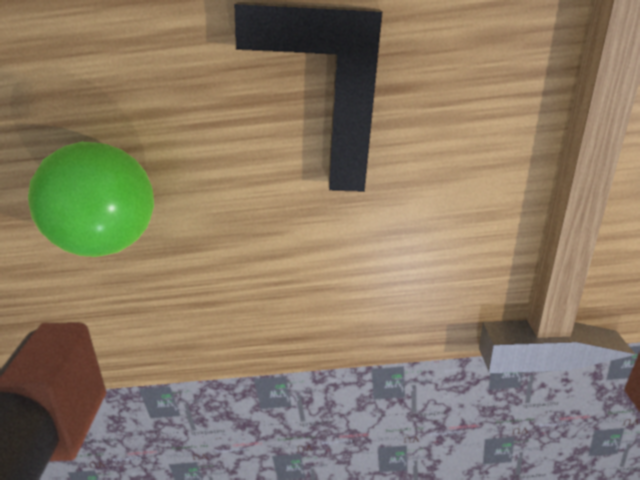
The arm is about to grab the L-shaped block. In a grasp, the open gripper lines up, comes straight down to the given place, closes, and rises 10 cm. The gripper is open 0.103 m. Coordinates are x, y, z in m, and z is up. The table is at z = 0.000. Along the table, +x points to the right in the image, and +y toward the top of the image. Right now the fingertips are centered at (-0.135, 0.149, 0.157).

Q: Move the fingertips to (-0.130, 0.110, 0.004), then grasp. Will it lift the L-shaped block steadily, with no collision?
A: No.

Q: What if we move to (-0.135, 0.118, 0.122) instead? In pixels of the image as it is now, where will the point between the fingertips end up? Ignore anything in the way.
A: (351, 352)
